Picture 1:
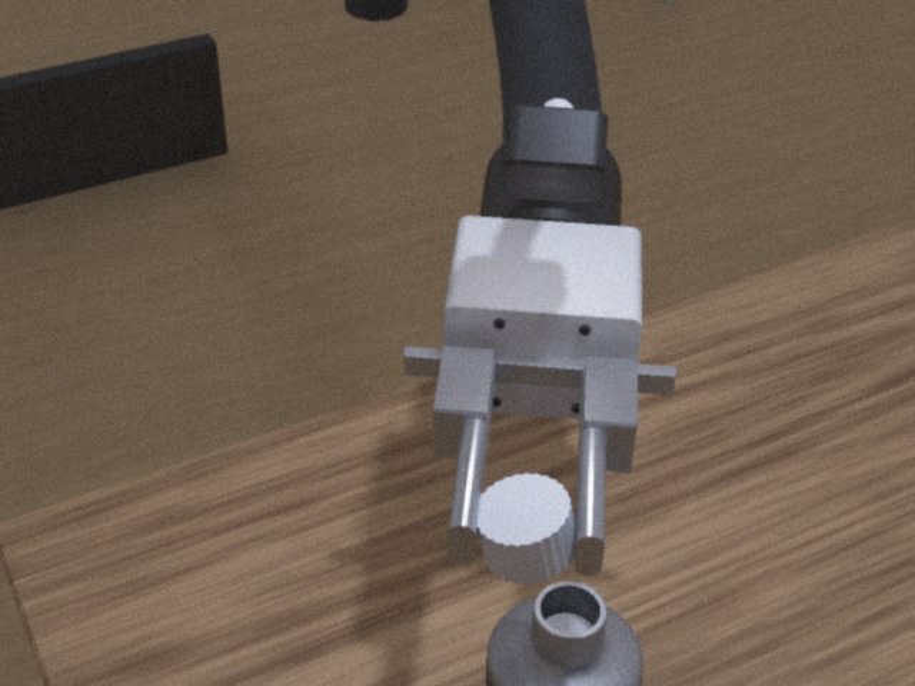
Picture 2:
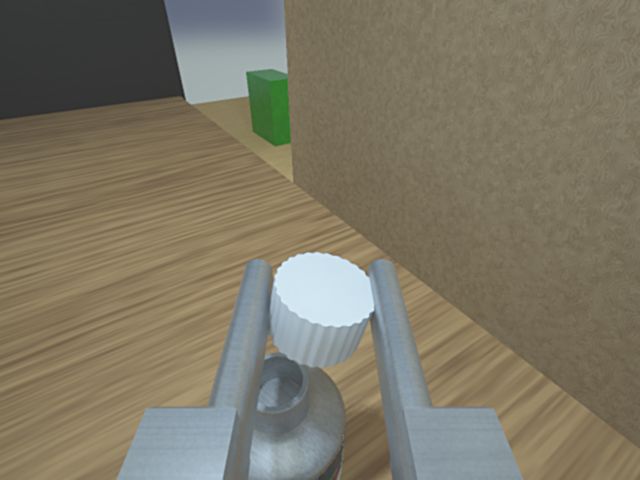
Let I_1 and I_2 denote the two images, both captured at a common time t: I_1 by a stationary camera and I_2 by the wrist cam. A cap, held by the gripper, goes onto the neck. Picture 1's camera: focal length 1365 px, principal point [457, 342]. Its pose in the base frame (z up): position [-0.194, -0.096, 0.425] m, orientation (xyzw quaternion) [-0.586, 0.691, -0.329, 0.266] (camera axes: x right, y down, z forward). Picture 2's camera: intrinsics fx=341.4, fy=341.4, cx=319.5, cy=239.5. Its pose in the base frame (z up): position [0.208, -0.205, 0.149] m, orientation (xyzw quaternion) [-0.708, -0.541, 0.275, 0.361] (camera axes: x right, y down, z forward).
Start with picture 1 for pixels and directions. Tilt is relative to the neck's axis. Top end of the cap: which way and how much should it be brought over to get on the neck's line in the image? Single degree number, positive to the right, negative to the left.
12°

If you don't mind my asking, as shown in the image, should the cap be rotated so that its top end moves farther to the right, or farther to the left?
Its top end should move 12° farther to the right.

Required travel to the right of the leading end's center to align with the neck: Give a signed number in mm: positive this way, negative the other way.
+16.6

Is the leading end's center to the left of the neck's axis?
Yes

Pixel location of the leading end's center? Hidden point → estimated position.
[530, 547]

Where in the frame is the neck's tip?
[570, 609]

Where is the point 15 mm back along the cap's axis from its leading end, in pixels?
[524, 519]

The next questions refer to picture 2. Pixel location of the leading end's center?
[314, 325]

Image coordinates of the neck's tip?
[275, 379]

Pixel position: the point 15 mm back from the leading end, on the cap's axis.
[322, 297]

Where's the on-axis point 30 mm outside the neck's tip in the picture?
[269, 334]

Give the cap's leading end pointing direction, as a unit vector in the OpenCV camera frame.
[-0.20, 0.80, 0.57]

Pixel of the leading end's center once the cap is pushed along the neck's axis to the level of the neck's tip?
[315, 378]

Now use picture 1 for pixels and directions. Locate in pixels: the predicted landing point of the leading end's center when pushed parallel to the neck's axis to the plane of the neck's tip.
[526, 606]
